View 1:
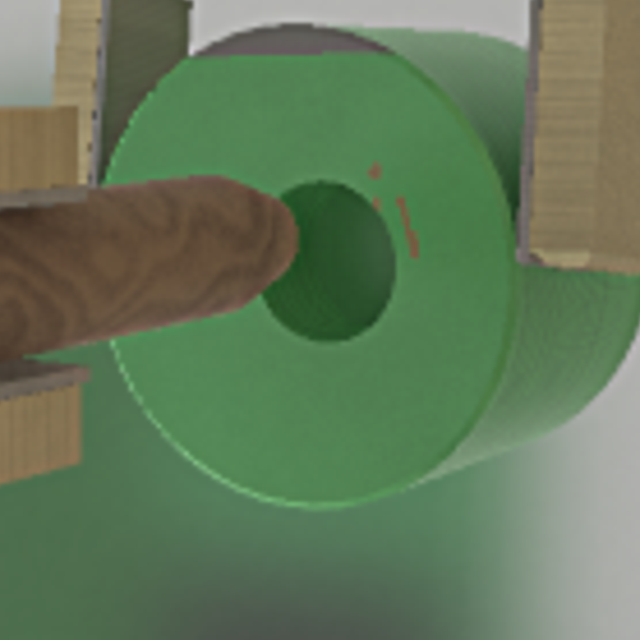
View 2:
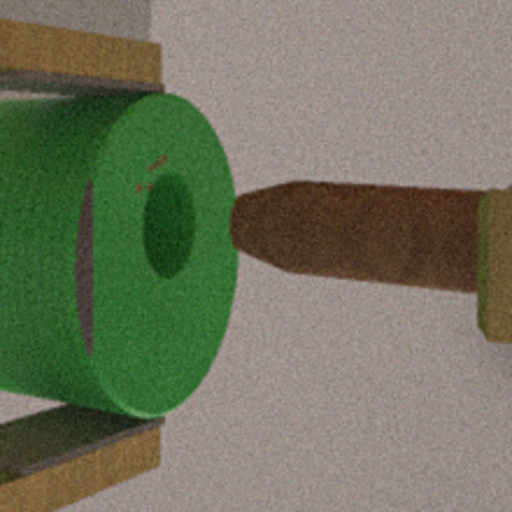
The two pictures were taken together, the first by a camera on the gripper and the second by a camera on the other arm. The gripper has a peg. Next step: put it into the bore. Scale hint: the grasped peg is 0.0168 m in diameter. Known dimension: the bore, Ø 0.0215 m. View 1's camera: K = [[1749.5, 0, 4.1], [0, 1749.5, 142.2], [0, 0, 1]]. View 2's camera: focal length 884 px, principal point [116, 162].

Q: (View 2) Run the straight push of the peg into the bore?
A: Not yet. Shift the peg 5 mm away from the camera. Then guide it straight in.

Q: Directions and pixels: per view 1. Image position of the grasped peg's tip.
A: [260, 236]

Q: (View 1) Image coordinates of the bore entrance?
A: [322, 261]

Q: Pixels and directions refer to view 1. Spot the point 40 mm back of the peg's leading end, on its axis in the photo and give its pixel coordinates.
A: [48, 271]

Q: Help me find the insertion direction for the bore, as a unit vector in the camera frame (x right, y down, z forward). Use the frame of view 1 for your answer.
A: [0.65, -0.03, 0.76]

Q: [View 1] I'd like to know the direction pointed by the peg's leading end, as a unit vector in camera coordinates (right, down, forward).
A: [0.67, -0.05, 0.74]

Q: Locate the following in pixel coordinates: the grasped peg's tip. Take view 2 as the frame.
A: [241, 222]

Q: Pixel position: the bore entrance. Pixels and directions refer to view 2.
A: [170, 225]

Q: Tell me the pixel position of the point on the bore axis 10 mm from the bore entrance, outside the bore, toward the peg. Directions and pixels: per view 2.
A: [215, 227]

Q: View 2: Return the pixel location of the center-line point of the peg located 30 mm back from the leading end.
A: [406, 236]

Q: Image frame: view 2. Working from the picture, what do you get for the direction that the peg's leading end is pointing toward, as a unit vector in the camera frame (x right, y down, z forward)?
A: [-0.85, -0.04, 0.52]

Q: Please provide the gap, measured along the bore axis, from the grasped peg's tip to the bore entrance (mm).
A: 18 mm

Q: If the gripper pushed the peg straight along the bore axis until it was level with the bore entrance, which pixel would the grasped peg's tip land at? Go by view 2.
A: [158, 218]

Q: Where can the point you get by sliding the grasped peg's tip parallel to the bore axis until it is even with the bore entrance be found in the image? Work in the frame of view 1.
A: [333, 226]

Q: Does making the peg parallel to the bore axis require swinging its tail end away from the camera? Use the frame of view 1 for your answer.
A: no
